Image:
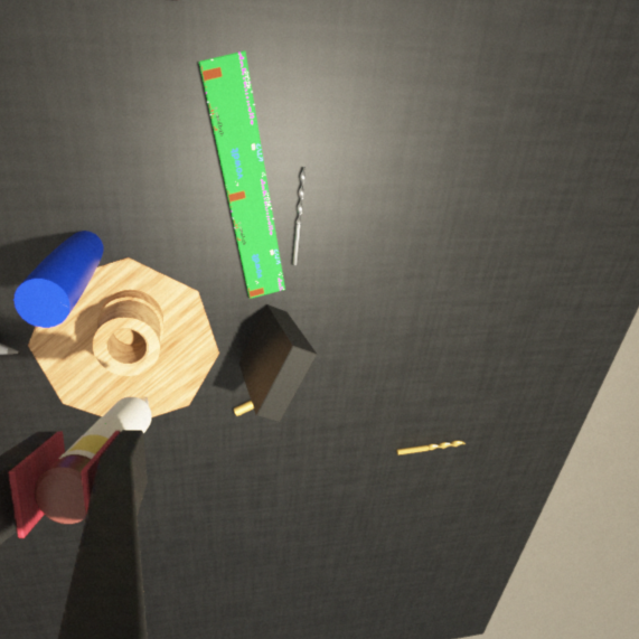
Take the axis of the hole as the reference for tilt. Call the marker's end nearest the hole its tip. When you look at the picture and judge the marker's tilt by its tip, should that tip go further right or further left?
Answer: The tip should go further left.
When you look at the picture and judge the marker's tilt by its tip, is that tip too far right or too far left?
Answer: The tip is too far right.
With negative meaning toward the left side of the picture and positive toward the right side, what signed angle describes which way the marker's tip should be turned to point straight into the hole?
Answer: -13°
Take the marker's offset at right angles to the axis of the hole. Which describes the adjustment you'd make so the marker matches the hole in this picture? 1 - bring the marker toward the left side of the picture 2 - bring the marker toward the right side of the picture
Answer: 1
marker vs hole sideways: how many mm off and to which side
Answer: 14.0 mm, right
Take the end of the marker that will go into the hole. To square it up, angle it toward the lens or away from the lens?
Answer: Toward the lens
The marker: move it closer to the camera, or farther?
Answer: Farther
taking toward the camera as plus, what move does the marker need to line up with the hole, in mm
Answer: -3.9 mm
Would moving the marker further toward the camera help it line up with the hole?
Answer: No
